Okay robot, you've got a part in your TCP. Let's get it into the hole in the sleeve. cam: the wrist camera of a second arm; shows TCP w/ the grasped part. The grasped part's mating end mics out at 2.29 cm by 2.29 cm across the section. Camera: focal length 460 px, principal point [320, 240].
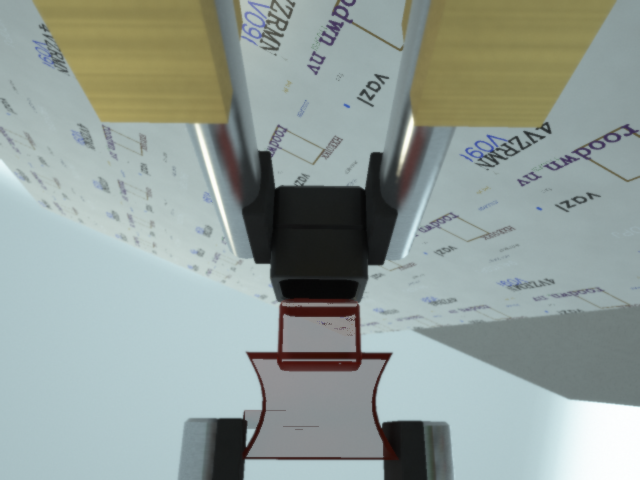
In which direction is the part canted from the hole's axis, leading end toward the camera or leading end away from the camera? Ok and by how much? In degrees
0°
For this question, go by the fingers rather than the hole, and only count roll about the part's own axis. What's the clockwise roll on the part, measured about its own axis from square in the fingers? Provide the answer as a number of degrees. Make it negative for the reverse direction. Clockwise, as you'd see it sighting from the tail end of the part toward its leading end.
-5
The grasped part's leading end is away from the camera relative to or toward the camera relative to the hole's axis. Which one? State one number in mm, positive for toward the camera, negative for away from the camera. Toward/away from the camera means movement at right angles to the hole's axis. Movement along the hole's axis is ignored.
2.6
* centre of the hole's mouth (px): [318, 291]
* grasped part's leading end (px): [319, 308]
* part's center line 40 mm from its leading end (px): [318, 456]
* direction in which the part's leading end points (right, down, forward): [0.00, -0.92, 0.39]
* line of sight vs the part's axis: 76°
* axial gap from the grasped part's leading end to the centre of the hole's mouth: 6.0 mm
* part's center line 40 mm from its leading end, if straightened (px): [317, 456]
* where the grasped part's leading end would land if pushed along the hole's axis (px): [319, 289]
